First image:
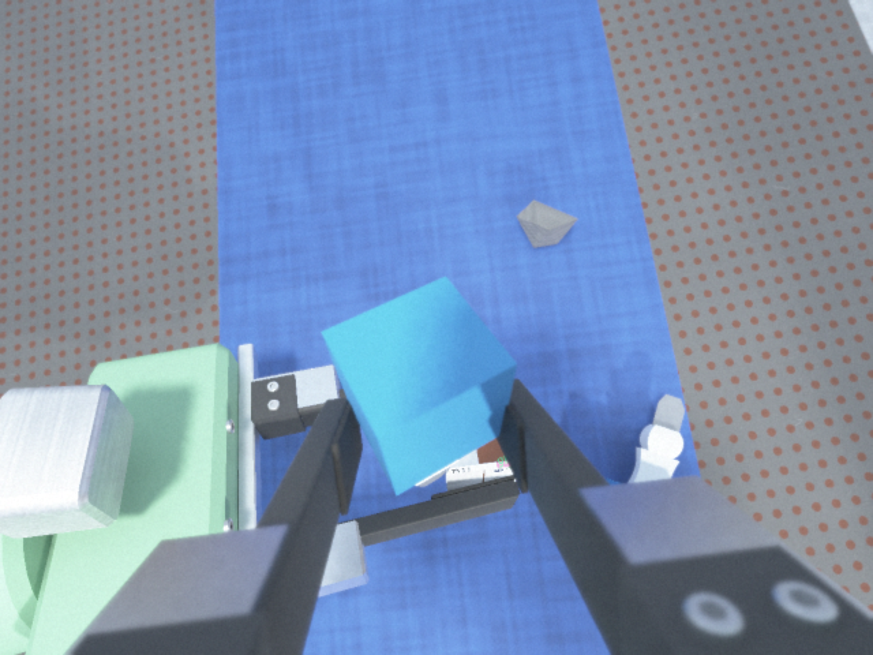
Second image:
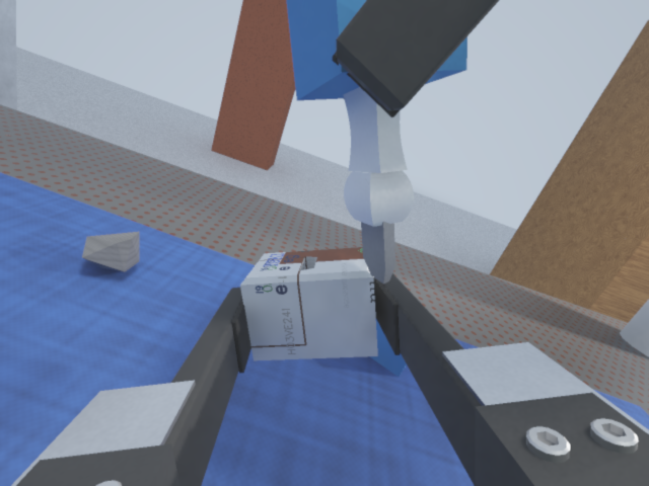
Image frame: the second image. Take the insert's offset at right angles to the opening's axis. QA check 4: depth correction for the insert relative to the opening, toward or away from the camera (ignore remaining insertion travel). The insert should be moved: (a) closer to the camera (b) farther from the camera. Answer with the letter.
b
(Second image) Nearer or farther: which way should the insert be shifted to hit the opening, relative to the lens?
Farther
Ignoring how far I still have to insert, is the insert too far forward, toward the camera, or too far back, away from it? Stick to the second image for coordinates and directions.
It's too far forward.
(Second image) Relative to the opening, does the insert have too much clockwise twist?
No.
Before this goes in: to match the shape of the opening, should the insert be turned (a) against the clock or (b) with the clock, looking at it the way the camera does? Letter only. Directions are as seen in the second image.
b
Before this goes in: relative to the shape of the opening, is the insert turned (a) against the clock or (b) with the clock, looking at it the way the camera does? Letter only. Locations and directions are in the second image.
a
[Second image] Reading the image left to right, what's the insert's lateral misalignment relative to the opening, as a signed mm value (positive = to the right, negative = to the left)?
+19.7 mm
